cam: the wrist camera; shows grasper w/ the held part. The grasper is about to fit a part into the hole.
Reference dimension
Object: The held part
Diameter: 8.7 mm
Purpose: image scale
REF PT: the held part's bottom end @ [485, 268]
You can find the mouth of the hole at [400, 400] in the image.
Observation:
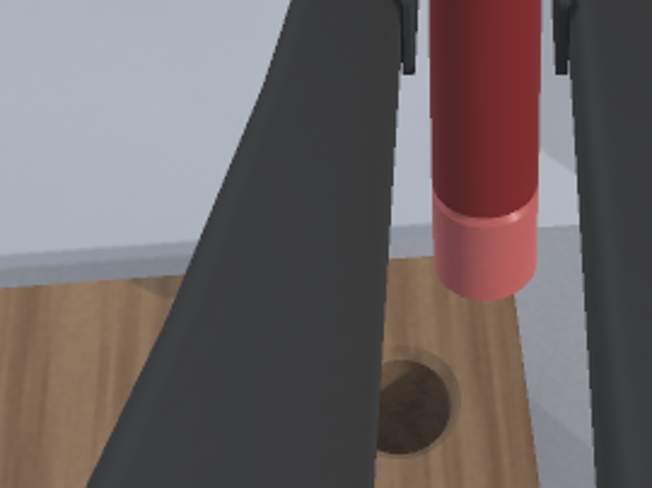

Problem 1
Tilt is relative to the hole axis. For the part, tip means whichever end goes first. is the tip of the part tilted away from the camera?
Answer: no
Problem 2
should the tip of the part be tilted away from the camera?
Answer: yes
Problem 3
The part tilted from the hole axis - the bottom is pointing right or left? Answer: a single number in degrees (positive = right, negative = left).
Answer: 1
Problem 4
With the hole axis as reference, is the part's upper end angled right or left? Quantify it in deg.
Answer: Left, 1°
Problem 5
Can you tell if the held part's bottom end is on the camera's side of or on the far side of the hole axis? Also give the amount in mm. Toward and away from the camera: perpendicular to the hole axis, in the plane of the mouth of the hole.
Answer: Far side, 1.3 mm
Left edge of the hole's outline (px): [349, 400]
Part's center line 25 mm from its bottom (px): [485, 36]
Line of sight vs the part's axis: 43°
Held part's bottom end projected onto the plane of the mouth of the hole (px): [479, 387]
